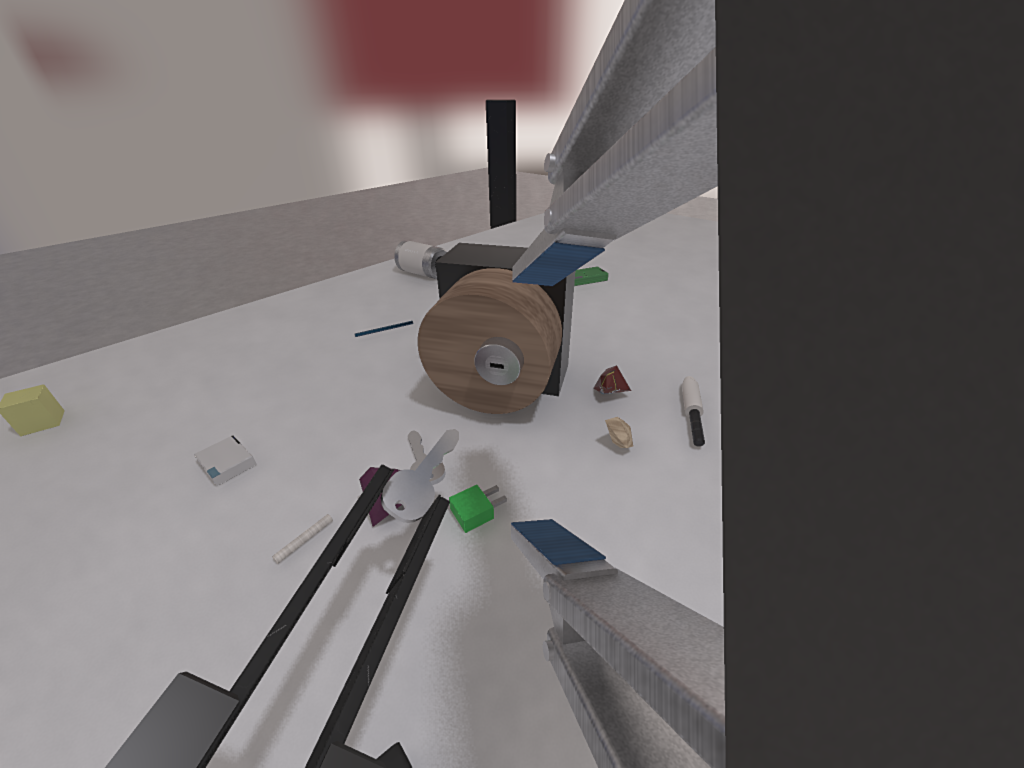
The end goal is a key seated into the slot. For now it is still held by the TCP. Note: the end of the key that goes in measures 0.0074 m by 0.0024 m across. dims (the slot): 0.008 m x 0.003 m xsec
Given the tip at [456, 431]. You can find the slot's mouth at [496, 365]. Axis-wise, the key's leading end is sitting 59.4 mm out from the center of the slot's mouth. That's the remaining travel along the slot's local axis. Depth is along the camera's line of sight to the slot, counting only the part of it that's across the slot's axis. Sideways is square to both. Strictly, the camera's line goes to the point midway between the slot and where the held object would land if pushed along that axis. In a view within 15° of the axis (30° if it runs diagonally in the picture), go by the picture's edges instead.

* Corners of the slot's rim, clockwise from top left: [489, 362], [503, 364], [503, 369], [489, 367]
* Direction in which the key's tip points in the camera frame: [0.41, -0.59, 0.69]
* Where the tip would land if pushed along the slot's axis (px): [495, 361]
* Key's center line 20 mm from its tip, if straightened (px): [438, 463]
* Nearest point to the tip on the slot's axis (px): [457, 436]
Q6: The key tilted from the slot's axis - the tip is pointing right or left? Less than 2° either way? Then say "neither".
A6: Right
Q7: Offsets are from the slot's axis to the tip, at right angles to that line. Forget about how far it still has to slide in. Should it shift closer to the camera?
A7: No
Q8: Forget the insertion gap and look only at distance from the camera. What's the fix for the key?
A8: Move it away from the camera.
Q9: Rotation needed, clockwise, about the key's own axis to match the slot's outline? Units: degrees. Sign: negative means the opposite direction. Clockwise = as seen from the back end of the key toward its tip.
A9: -29.2
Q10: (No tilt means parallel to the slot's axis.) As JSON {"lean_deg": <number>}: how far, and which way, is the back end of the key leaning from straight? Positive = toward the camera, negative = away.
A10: {"lean_deg": -8.7}
